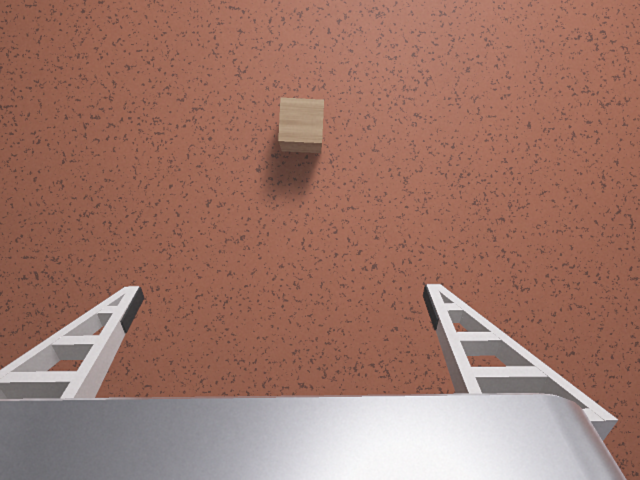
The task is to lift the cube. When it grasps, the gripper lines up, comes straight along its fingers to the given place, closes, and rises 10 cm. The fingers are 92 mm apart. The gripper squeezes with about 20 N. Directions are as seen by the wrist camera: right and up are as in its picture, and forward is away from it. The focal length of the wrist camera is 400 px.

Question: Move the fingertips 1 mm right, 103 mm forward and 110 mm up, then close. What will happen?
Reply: The fingers miss it, and close on air.

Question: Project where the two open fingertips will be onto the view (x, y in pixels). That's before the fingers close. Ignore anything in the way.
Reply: (222, 80) and (379, 80)

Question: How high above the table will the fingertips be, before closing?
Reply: 25 mm
